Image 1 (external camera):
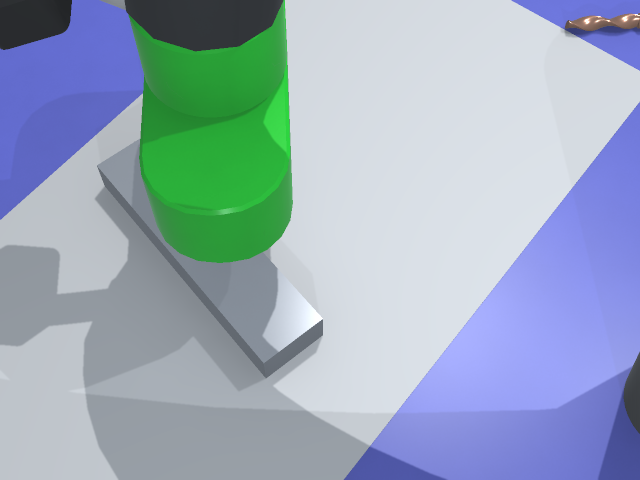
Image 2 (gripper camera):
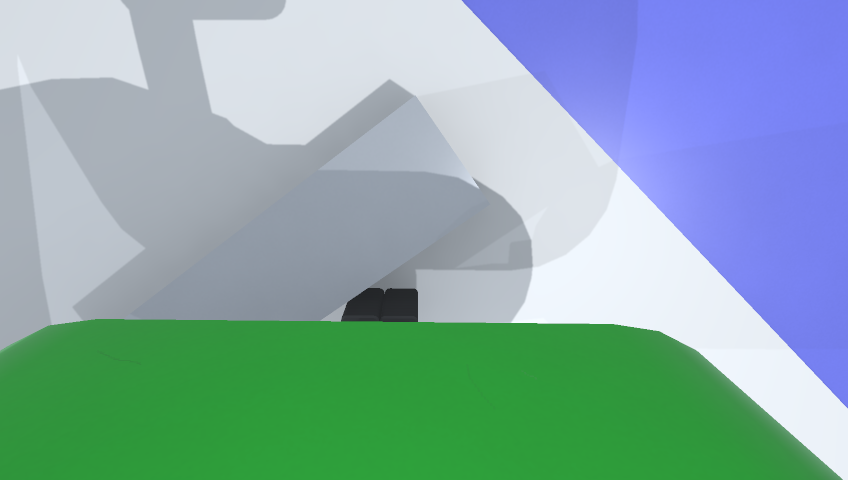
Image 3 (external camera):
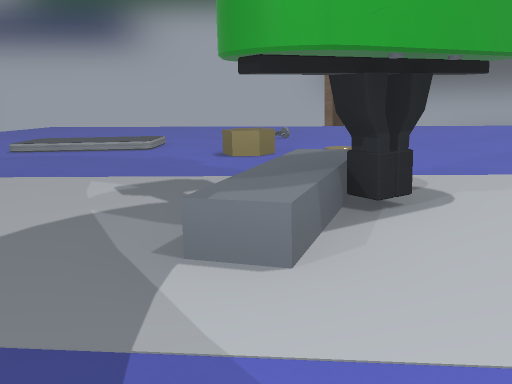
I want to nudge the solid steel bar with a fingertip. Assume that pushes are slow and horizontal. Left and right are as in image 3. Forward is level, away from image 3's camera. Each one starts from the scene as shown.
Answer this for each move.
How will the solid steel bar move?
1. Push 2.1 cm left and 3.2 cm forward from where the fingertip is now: It slides, and turns counterclockwise by about 20° (seen from above).
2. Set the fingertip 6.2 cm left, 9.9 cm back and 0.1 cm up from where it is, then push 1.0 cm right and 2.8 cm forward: It slides along with almost no turn.
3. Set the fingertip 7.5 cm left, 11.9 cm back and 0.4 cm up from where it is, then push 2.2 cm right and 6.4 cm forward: It slides along with almost no turn.
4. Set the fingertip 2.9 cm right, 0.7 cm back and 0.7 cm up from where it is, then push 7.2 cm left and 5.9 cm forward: It slides, and turns counterclockwise by about 35° (seen from above).
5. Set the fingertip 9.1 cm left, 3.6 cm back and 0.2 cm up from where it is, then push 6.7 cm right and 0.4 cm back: It slides, and turns counterclockwise by about 40° (seen from above).
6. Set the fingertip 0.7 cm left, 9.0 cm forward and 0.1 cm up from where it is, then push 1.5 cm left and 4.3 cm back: It slides along with almost no turn.
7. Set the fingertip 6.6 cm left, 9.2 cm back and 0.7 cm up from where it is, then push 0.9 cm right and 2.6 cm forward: It slides along with almost no turn.
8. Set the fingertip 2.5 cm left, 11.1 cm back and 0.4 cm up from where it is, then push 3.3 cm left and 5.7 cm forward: It slides, and turns clockwise by about 15° (seen from above).
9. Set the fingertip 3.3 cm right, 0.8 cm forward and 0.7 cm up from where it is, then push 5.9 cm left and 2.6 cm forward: It slides, and turns counterclockwise by about 25° (seen from above).
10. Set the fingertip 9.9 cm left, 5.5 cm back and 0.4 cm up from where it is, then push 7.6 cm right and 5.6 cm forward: It slides, and turns counterclockwise by about 25° (seen from above).
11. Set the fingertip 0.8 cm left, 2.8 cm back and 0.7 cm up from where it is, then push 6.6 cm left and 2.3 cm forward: It slides, and turns clockwise by about 45° (seen from above).
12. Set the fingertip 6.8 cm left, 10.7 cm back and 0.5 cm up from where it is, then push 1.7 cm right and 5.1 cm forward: It slides along with almost no turn.
